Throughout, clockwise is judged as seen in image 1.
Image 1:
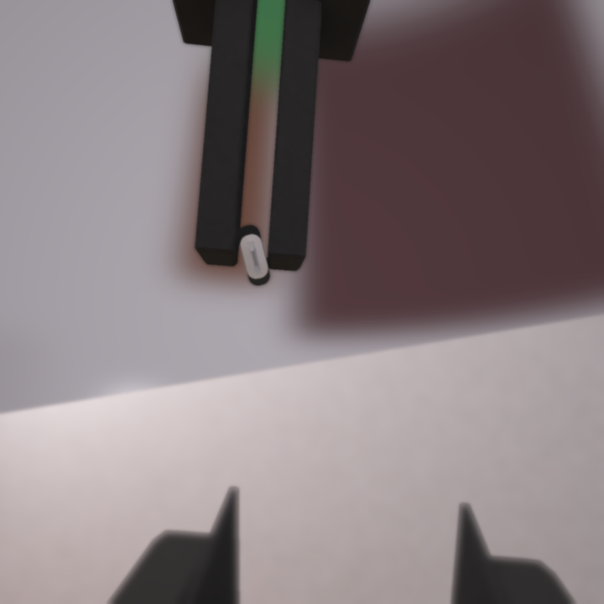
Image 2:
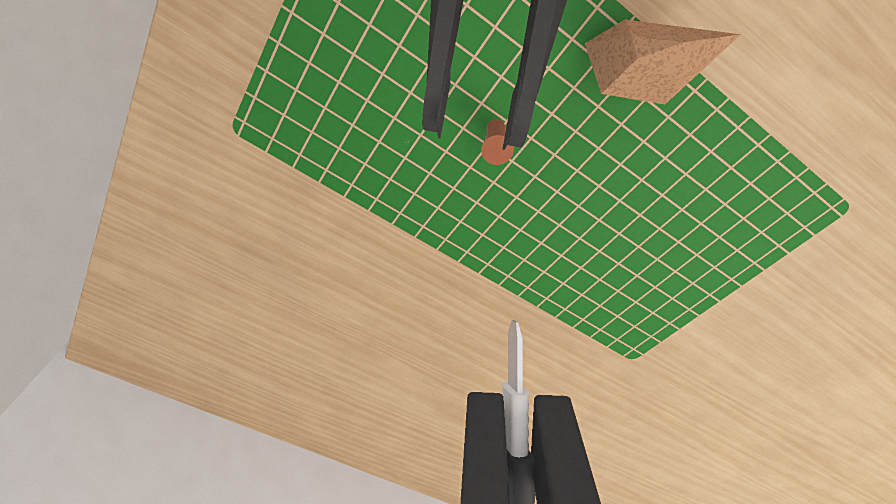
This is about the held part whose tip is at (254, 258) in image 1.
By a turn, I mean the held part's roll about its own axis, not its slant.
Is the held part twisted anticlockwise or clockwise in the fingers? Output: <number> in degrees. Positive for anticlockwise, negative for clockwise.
18
